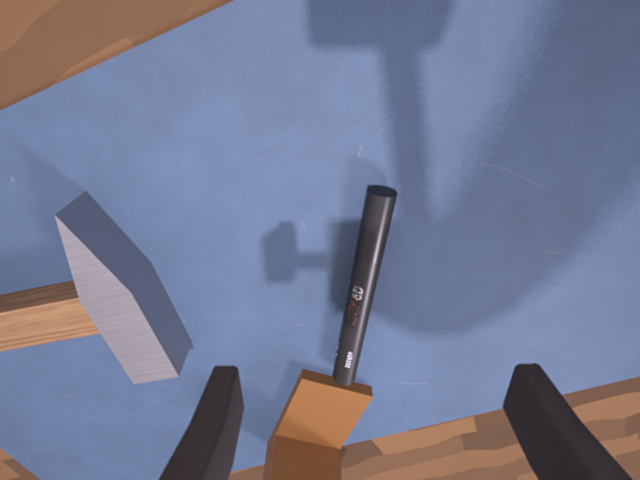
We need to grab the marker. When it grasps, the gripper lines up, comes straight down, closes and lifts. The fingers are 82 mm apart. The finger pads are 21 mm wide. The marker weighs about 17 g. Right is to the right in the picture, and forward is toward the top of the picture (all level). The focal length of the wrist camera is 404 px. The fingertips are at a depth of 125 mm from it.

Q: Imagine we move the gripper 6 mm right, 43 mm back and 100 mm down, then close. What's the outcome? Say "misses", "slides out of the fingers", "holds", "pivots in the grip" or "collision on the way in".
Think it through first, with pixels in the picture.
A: Open fingertips: (288, 299) and (431, 297)
Their height above the table: 21 mm
Way in: clear.
Between the pads: nothing. They close 5 mm short of it.
Answer: misses

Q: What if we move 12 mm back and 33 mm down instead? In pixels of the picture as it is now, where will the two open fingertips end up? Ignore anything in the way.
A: (259, 340) and (467, 338)

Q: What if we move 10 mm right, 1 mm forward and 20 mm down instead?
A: (279, 340) and (514, 338)

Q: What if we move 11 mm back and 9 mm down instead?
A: (249, 388) and (490, 387)

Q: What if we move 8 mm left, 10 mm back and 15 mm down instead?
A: (229, 374) and (461, 372)

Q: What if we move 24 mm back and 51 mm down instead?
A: (266, 332) and (449, 331)

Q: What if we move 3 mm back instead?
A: (242, 394) and (506, 393)

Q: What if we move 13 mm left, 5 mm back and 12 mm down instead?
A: (211, 372) and (452, 370)
